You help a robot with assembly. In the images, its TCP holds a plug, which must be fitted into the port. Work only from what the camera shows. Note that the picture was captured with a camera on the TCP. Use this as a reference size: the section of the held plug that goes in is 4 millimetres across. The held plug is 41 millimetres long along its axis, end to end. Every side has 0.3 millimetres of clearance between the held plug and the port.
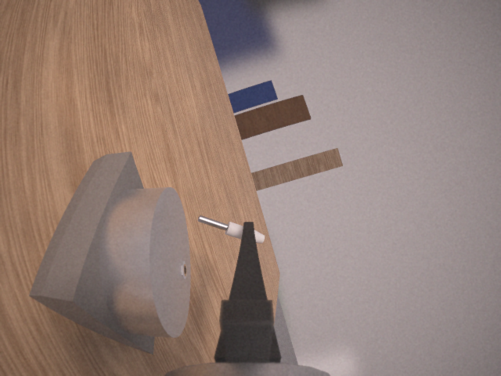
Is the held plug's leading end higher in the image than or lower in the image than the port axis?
Higher

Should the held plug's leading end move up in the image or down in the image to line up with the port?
Down

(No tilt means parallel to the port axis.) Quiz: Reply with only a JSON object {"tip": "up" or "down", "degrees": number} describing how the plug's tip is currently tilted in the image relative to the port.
{"tip": "up", "degrees": 20}

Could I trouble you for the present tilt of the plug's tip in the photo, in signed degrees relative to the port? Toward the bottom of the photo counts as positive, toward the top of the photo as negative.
-20°

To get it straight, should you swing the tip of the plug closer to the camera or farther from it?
farther

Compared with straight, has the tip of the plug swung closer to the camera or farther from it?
closer

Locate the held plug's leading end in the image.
(198, 218)

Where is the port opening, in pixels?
(185, 270)

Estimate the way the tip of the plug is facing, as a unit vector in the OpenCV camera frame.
[-0.92, -0.34, -0.21]

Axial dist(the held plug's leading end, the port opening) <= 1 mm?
No

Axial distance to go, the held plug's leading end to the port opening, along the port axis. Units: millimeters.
9 mm
